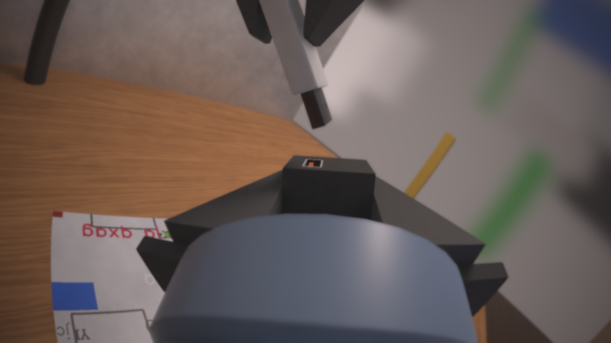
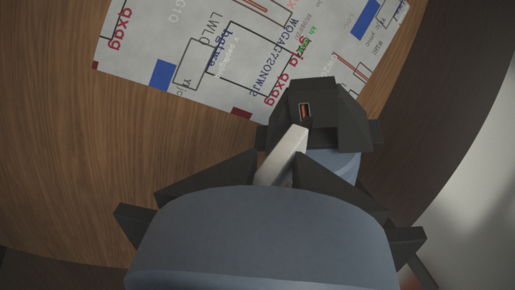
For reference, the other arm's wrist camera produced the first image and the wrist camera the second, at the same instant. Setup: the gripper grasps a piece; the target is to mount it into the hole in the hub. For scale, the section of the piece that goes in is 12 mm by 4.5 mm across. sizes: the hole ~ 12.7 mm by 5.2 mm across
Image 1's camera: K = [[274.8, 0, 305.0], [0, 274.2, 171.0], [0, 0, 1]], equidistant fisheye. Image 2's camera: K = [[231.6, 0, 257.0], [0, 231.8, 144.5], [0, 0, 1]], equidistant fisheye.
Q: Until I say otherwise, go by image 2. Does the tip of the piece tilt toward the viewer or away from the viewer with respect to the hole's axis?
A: toward
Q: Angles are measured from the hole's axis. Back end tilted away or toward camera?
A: away
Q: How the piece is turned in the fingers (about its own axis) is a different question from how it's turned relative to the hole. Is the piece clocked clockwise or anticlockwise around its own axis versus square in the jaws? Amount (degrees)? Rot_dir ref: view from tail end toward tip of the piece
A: 3 deg anticlockwise
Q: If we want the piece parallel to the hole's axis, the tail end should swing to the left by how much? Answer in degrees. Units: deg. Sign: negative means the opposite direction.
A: -20
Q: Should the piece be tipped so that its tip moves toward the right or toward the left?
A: Its tip should move toward the left.
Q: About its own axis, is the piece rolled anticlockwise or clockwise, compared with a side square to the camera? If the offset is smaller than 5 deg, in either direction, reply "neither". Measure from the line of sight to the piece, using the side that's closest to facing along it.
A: anticlockwise
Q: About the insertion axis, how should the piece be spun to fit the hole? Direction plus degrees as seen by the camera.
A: CCW 12°
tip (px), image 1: (322, 124)
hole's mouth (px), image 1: (313, 163)
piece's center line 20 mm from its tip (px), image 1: (303, 67)
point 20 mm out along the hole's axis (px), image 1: (316, 104)
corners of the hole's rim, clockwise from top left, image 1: (307, 159), (321, 160), (320, 167), (303, 166)
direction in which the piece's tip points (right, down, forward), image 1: [0.31, 0.92, 0.24]
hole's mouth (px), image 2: (304, 113)
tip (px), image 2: (308, 124)
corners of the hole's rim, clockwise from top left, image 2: (299, 104), (308, 103), (310, 122), (301, 122)
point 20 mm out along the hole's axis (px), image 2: (303, 131)
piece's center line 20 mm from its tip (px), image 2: (292, 148)
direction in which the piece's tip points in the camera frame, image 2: [0.52, -0.62, 0.59]
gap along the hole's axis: 13 mm
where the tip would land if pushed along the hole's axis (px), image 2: (309, 113)
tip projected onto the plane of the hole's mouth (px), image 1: (320, 163)
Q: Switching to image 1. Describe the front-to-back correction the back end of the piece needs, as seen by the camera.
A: Leaning away from the camera
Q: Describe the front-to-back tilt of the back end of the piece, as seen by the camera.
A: Leaning toward the camera
